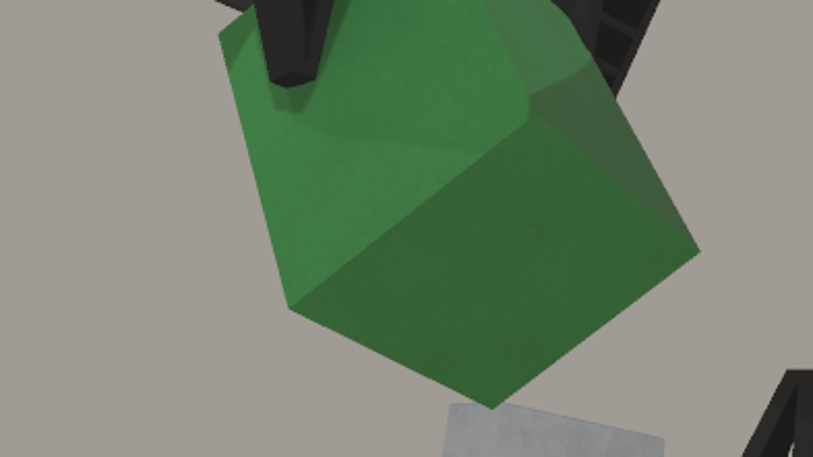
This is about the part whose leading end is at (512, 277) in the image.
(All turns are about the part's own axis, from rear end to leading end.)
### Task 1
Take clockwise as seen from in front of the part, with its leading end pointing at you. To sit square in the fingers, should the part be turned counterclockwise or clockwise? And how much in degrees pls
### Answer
14.8 degrees counterclockwise
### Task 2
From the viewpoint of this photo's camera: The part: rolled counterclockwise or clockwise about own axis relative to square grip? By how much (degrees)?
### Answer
14.8 degrees clockwise
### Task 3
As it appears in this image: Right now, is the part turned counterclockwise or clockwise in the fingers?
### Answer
Clockwise
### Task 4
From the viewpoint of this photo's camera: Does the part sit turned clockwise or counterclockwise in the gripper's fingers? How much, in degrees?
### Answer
14.8 degrees clockwise
